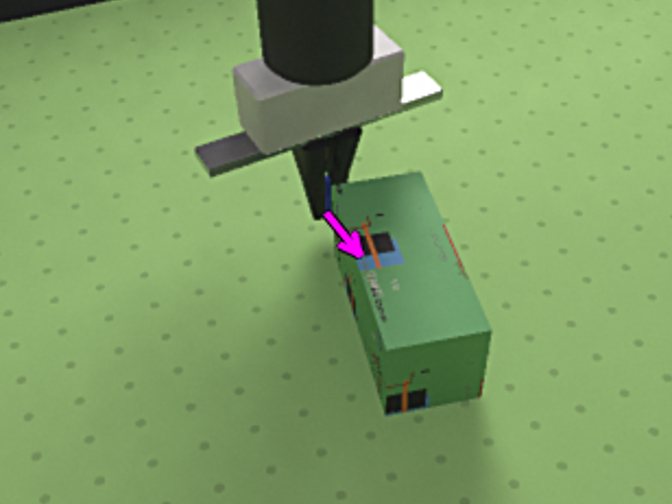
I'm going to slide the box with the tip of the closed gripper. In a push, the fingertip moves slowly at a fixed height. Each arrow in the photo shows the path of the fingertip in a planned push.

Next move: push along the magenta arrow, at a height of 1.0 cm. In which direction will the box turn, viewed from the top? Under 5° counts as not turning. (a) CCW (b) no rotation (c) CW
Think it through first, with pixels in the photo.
The push goes from [327, 214] to [359, 253].
In the photo, it goes mostly down.
The center of mass is at [404, 288]. Projected to the push's height, it's at [403, 308].
The push's line passes through the center of mass.
Pushing down, through the center of mass, slides it with almost no turn.
Answer: b
